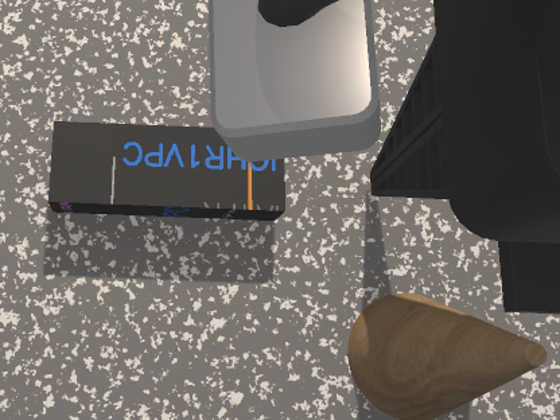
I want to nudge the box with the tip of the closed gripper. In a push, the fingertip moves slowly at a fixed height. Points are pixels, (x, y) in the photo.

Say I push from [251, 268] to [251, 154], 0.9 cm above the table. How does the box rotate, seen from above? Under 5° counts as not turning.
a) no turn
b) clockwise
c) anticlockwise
c
